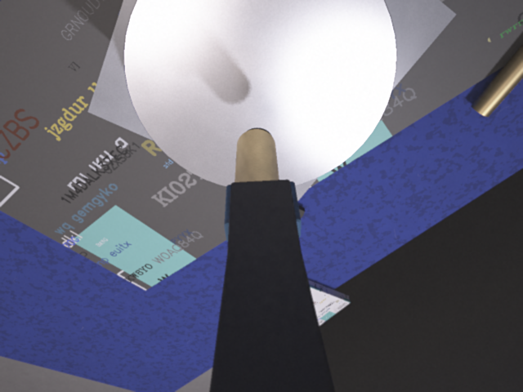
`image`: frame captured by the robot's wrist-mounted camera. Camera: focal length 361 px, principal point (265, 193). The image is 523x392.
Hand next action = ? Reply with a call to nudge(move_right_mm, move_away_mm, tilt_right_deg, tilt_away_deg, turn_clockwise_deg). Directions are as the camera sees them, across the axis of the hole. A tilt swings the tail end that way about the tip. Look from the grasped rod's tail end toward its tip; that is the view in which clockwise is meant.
nudge(0.6, 17.2, 1, 1, 0)

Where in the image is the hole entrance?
(257, 142)

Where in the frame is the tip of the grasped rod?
(256, 146)

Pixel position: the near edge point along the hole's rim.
(256, 127)

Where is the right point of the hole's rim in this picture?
(273, 141)

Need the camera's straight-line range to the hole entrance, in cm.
20.0 cm

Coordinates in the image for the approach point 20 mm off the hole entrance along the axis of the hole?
(258, 162)

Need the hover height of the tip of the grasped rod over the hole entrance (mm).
31.7

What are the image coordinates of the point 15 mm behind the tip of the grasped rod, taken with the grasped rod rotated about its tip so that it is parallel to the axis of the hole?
(257, 165)

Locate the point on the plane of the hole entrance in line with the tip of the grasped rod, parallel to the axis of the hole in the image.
(254, 113)

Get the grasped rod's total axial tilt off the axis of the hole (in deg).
2
